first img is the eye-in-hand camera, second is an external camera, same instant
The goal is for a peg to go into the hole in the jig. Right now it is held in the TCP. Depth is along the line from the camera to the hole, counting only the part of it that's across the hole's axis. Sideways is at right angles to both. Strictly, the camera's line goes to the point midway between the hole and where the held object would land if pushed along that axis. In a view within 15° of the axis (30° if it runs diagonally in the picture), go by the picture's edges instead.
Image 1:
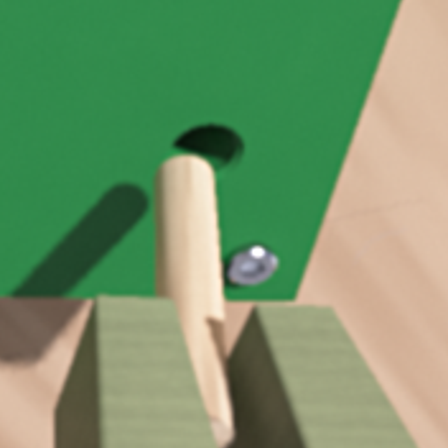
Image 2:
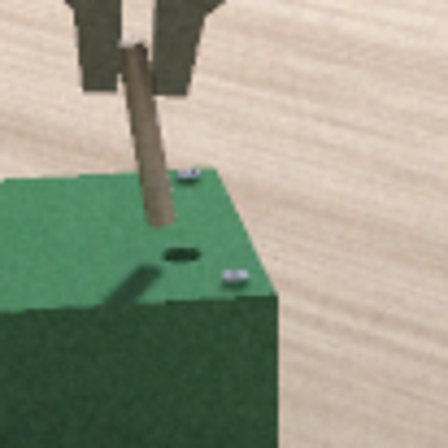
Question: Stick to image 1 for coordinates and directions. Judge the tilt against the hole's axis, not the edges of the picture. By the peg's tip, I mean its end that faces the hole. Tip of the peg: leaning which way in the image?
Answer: Right

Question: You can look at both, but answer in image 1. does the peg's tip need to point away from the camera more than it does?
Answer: no

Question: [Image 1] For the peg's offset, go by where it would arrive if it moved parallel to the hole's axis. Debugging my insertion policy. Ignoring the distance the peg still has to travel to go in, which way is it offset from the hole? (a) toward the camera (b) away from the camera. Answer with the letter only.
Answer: a

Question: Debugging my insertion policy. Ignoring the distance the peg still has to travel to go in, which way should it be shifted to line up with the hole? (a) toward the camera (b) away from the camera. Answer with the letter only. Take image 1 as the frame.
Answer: b

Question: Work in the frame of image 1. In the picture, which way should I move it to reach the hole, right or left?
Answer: right
